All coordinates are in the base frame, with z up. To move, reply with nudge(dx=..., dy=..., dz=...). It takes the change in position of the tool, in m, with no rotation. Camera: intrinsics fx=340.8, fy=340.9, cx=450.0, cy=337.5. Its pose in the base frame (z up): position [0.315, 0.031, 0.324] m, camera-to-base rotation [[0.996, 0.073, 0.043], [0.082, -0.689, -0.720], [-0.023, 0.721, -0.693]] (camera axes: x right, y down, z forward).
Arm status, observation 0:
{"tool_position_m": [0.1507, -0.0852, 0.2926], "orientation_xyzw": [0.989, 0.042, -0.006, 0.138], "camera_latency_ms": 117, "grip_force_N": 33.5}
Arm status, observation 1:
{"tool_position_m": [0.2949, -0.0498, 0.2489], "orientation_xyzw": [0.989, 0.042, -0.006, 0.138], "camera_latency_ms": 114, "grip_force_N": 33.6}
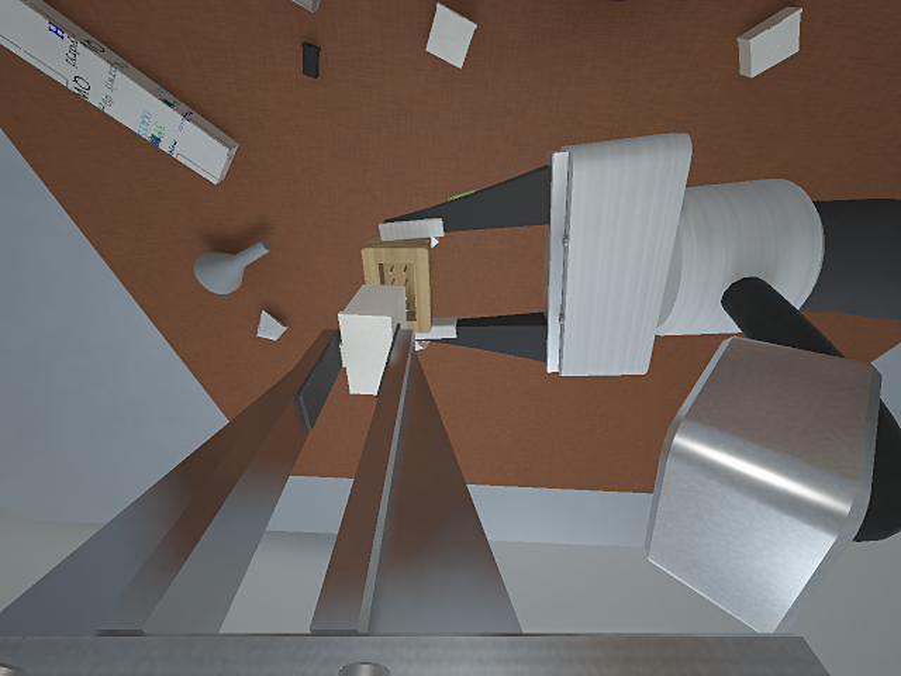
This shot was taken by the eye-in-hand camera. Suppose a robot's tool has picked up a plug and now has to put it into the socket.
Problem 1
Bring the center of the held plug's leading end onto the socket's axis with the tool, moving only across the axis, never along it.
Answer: nudge(dx=0.0002, dy=-0.0021, dz=0.0006)

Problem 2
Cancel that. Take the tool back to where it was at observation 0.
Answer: nudge(dx=-0.1442, dy=-0.0354, dz=0.0437)

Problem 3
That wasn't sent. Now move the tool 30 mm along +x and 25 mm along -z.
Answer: nudge(dx=0.0300, dy=0.0000, dz=-0.0250)
